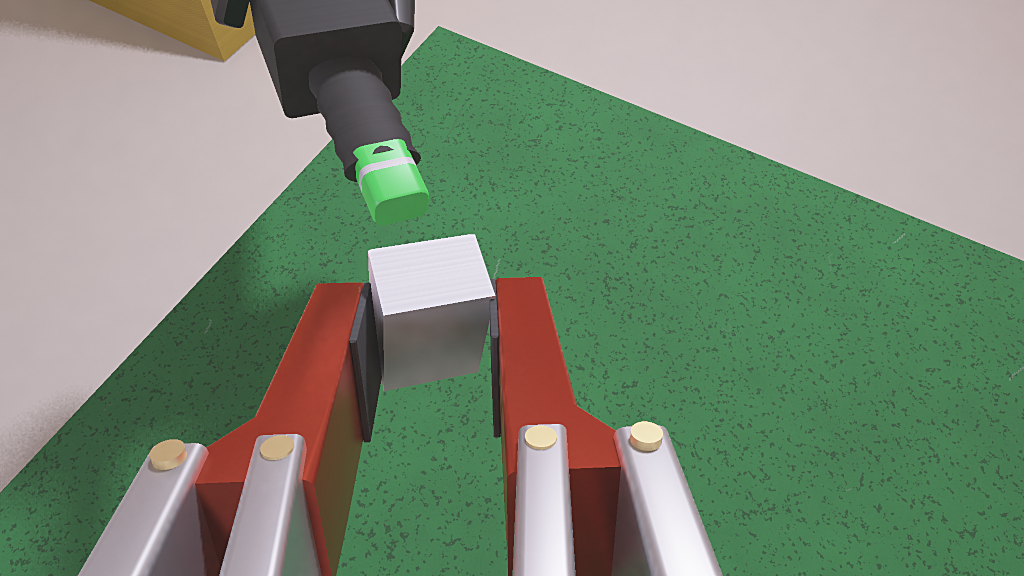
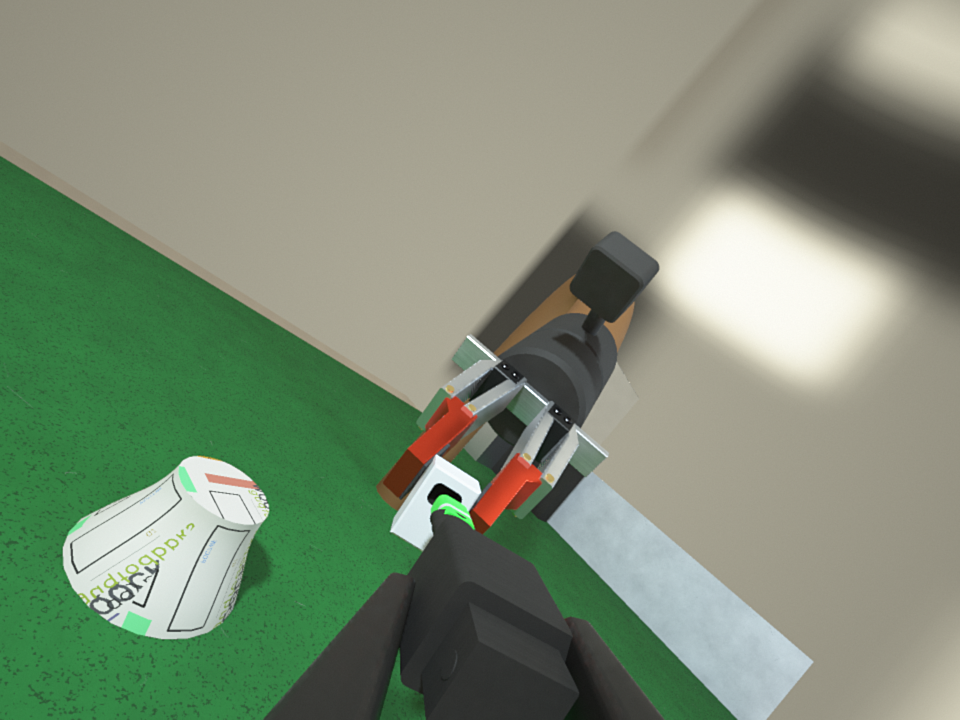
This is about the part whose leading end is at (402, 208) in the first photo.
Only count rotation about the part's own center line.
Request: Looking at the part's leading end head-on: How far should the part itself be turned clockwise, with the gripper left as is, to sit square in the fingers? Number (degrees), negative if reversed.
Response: 20
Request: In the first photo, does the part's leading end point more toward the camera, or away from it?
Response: toward
